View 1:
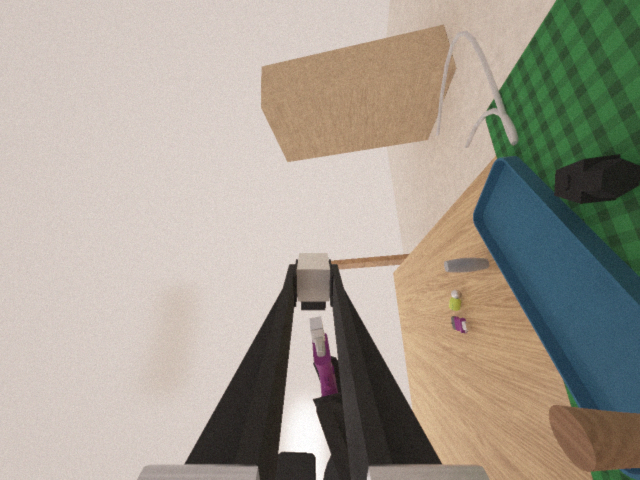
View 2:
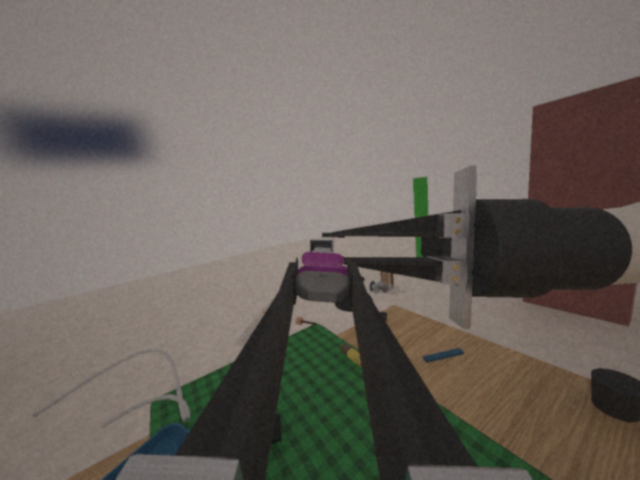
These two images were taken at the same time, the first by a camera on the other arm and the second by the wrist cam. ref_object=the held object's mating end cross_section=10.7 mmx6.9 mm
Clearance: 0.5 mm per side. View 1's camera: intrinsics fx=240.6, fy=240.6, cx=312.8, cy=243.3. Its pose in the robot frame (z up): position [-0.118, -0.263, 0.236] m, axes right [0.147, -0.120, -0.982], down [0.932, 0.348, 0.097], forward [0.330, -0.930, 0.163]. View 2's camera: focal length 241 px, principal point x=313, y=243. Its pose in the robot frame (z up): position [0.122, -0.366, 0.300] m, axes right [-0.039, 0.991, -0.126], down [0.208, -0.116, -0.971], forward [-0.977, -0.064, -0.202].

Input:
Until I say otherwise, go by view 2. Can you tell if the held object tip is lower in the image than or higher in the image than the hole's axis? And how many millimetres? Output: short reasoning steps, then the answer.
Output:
Tip at x=322, y=252, hole at x=321, y=248
Gap along the axis ≈ 13.0 mm
Pushed straight in, it lands at x=322, y=250
Its miss has a component of 1.9 px toward the bottom of the picture
Scale that way ≈ 1.38 px/mm
Offset = 1.9 / 1.38 = 1.4 mm
So: 1.4 mm lower

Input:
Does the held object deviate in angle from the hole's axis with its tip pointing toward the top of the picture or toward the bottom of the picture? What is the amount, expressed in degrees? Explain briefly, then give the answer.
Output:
Tip at x=322, y=252
50 mm back along its center line: x=322, y=281
If it were straight, that would be at x=320, y=263
The difference has a component of 18.6 px toward the bottom of the picture
At about 2.13 px/mm, that's 18.6 / 2.13 = 8.7 mm
Its back end leans asin(8.7 / 50) = 10° that way, so its tip points toward the top of the picture
So: 10° up

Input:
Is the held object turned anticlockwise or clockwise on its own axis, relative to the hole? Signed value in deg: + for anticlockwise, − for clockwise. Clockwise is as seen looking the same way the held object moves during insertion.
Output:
-3
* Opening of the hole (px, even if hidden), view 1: x=313, y=301
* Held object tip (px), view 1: x=315, y=322
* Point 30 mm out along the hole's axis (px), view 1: x=313, y=345
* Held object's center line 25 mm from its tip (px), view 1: x=323, y=358
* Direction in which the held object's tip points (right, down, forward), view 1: [-0.17, -0.93, -0.33]
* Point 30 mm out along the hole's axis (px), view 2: x=319, y=252
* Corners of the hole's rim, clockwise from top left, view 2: x=312, y=243, x=329, y=243, x=329, y=254, x=312, y=254
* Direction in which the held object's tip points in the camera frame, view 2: [0.04, -0.23, 0.97]
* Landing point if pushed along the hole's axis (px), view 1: x=315, y=302

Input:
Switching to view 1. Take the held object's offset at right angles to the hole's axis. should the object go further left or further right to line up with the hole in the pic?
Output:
further left

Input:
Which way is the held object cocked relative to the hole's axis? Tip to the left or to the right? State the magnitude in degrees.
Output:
10° left
